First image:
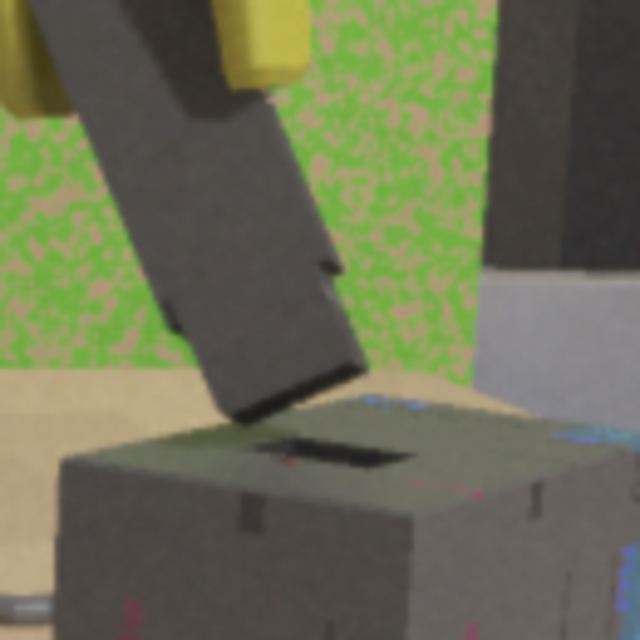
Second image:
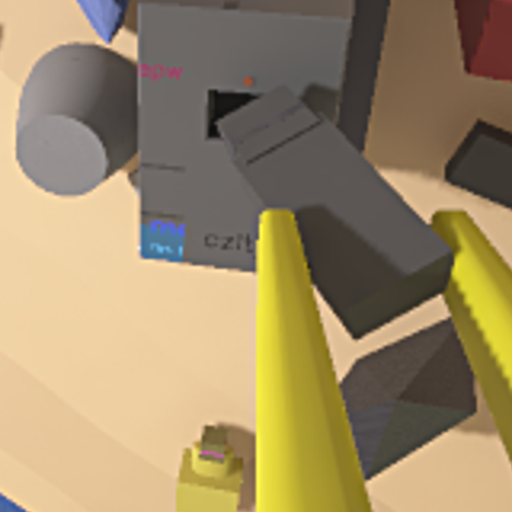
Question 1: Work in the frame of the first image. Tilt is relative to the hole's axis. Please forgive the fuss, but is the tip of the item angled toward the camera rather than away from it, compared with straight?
Yes
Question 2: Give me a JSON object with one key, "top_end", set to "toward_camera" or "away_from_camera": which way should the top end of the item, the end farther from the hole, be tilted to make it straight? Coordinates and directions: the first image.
{"top_end": "toward_camera"}
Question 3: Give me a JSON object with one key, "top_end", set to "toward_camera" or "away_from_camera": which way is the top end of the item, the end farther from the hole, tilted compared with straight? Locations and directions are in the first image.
{"top_end": "away_from_camera"}
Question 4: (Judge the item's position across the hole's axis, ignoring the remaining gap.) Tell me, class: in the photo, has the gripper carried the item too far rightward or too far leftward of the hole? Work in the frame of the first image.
It has carried it too far leftward.
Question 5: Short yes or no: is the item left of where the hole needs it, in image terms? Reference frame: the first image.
Yes
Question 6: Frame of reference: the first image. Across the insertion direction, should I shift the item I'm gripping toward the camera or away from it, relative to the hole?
I should shift it away from the camera.
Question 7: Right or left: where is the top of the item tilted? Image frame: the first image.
left
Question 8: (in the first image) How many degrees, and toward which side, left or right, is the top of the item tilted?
25 degrees, left
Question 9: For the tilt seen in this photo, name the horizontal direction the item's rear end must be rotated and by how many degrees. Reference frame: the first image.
Right, 25°
